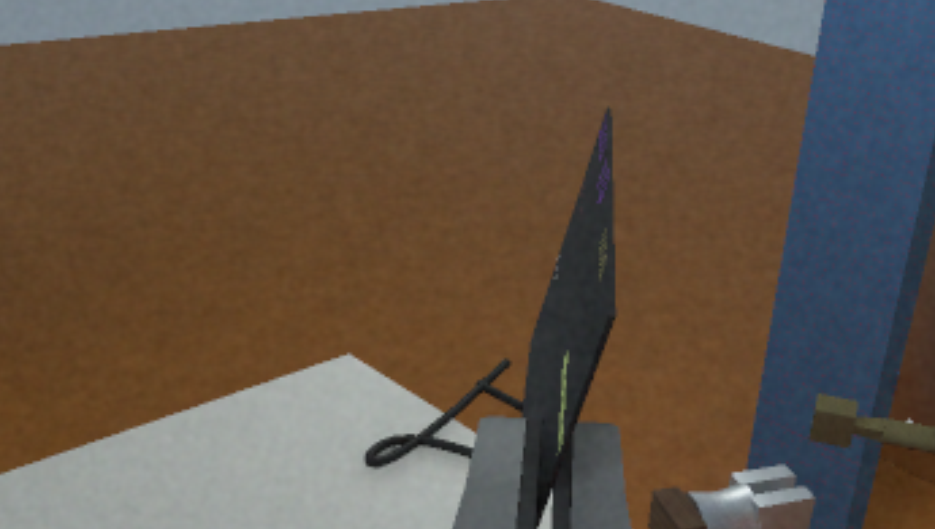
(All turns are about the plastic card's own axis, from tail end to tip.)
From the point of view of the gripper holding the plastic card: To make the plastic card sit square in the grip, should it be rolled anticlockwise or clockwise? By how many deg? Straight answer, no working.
Anticlockwise, 13°
